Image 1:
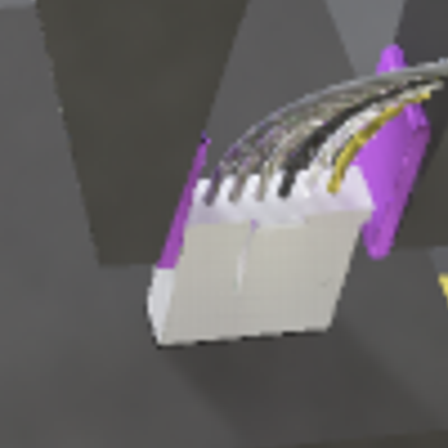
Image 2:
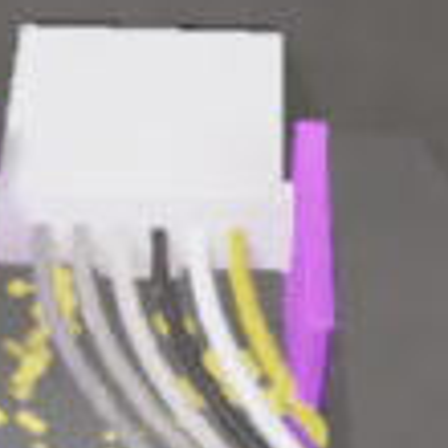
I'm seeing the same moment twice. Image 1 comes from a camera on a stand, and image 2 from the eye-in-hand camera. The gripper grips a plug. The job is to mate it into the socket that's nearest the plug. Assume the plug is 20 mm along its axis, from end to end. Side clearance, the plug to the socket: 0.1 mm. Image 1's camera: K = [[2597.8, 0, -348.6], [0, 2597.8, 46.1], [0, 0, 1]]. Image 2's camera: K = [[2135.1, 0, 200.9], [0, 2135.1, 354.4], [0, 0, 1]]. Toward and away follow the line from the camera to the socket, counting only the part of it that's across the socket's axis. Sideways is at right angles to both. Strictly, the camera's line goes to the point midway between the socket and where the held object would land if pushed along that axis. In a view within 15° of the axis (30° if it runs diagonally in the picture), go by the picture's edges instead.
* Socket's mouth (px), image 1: (236, 319)
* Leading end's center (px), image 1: (236, 319)
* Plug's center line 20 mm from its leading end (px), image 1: (270, 196)
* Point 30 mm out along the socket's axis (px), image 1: (290, 132)
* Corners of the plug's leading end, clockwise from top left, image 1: (146, 308), (313, 291), (327, 329), (158, 347)
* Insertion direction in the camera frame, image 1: [-0.01, 0.67, 0.74]
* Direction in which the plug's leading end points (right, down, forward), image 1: [0.00, 0.68, 0.73]
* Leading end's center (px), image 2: (151, 58)
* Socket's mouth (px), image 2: (151, 56)
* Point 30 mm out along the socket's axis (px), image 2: (134, 332)
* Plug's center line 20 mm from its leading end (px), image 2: (139, 231)
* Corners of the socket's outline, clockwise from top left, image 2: (21, 20), (282, 27), (278, 90), (24, 83)
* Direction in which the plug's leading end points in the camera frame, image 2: [0.02, -0.66, 0.75]
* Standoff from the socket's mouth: 0 mm
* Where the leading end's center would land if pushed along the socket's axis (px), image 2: (151, 56)
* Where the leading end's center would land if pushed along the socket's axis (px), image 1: (236, 320)

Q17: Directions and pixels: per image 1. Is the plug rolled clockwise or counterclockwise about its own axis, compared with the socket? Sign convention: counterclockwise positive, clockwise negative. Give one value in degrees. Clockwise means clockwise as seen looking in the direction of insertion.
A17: 0

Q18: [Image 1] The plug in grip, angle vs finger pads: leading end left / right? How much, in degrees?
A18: Right, 1 degree

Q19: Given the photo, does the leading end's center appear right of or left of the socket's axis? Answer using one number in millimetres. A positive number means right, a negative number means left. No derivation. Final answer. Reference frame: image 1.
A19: 0
